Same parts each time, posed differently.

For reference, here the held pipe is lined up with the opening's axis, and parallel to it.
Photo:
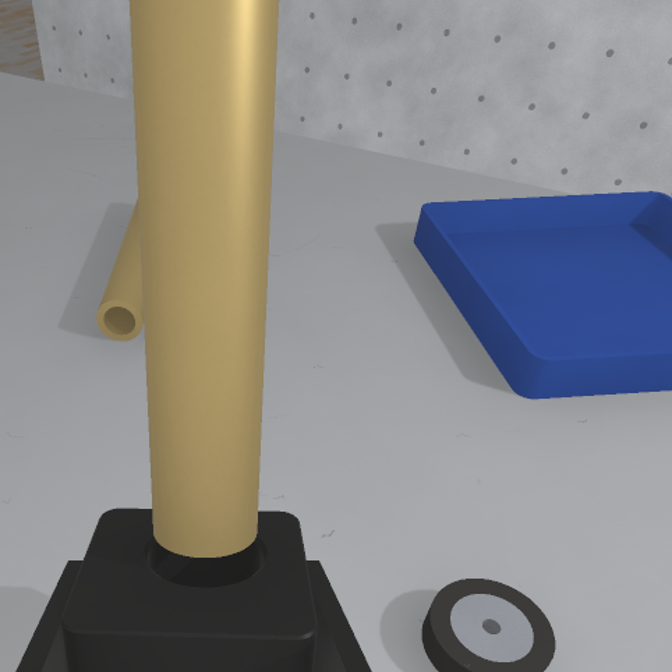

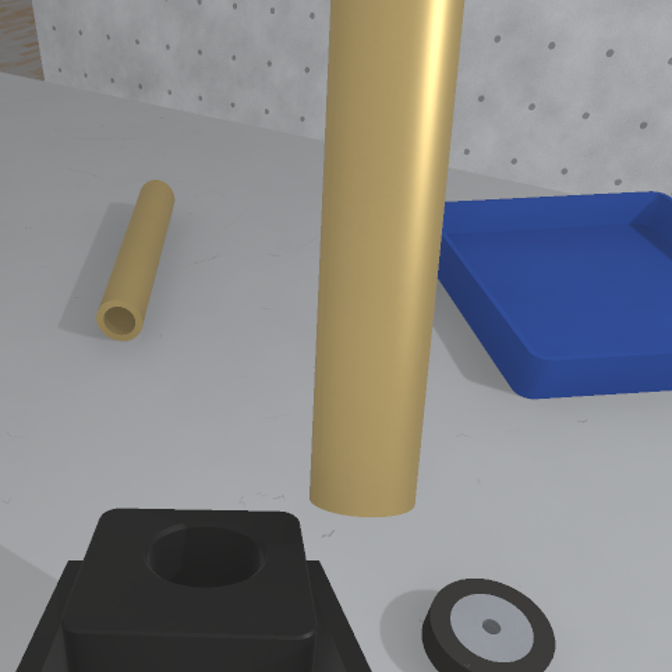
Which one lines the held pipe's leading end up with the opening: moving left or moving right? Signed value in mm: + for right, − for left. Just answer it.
-31.1

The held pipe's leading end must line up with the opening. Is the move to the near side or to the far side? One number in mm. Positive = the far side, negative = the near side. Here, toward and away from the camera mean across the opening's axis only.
-9.1

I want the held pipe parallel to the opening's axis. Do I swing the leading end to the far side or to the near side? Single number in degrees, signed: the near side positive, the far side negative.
-9

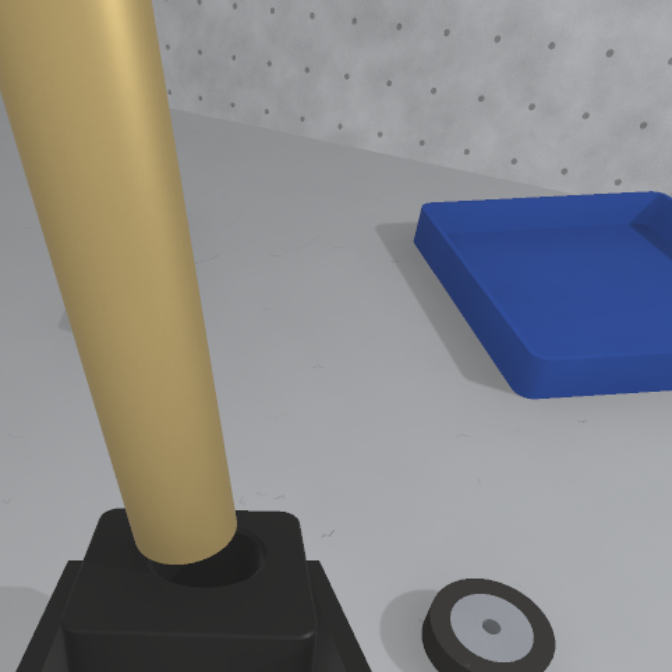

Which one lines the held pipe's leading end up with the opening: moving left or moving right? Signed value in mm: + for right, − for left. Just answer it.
4.0

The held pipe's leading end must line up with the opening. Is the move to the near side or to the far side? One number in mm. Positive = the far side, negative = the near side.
0.0

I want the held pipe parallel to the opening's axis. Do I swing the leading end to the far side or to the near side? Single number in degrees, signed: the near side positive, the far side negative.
11

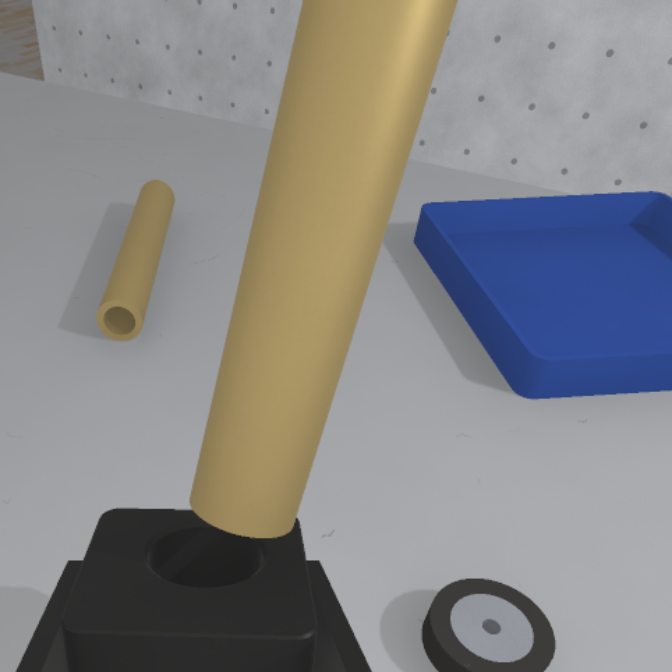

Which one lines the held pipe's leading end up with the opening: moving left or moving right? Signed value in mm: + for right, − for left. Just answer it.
-7.2

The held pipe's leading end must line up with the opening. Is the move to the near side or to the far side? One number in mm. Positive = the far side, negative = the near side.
1.3

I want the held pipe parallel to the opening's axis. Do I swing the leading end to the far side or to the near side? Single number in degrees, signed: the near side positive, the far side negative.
-2

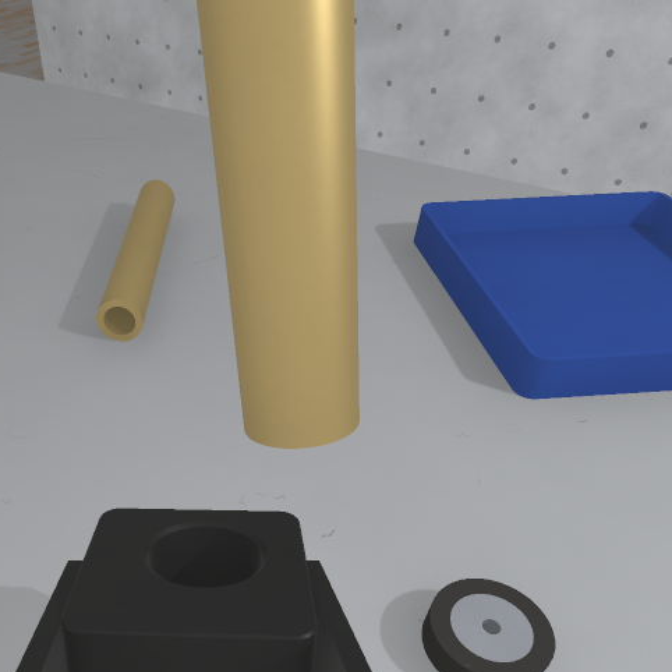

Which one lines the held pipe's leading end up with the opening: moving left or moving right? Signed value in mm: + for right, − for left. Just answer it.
-17.7

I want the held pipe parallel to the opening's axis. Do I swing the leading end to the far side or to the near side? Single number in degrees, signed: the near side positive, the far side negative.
3

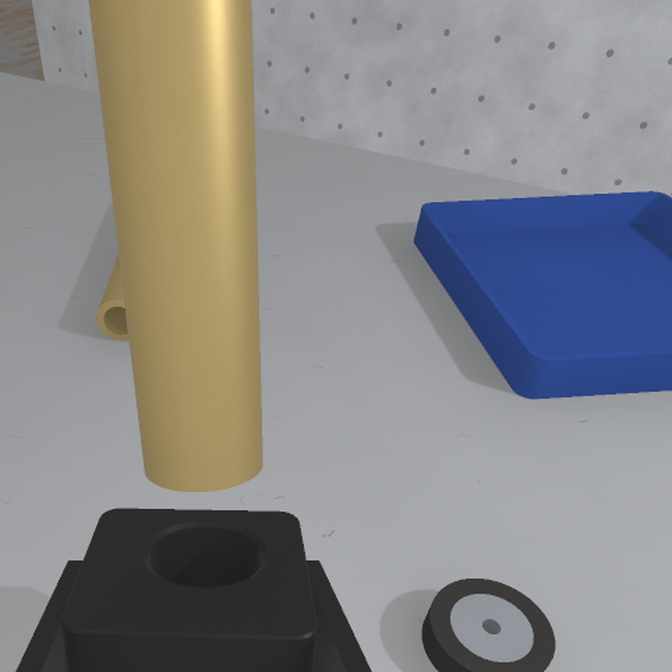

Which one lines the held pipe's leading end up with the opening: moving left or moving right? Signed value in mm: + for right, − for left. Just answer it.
0.3

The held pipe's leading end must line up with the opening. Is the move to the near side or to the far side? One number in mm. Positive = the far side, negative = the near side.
8.8

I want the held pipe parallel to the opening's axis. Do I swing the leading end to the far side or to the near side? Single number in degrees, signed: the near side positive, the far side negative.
0
